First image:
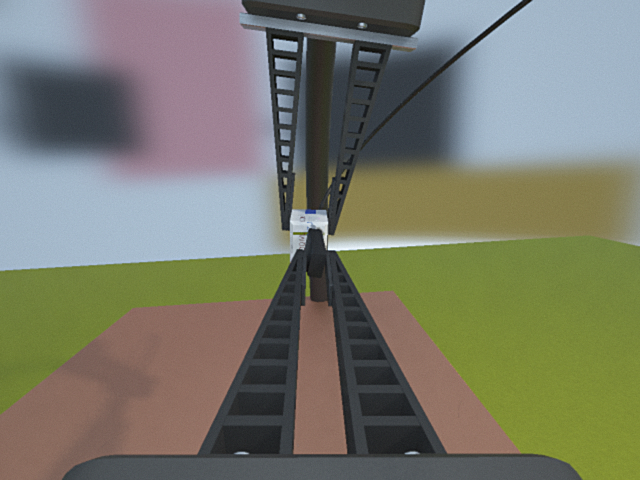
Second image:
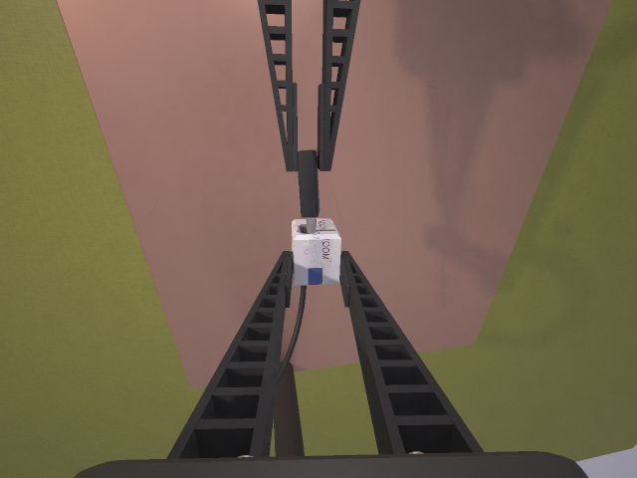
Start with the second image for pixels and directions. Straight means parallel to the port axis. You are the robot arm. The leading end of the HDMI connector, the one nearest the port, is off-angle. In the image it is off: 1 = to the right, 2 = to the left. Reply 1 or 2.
1

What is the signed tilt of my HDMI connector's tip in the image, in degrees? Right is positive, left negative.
3.7°

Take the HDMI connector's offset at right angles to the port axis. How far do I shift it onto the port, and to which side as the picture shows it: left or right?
4 mm to the left

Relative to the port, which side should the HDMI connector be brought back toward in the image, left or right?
Left

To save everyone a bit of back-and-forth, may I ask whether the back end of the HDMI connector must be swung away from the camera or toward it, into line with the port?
Toward

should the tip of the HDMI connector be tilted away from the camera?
yes

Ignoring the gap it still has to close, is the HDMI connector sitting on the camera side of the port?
Yes

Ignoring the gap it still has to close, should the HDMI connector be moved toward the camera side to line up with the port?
No

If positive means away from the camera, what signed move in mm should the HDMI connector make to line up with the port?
+3 mm
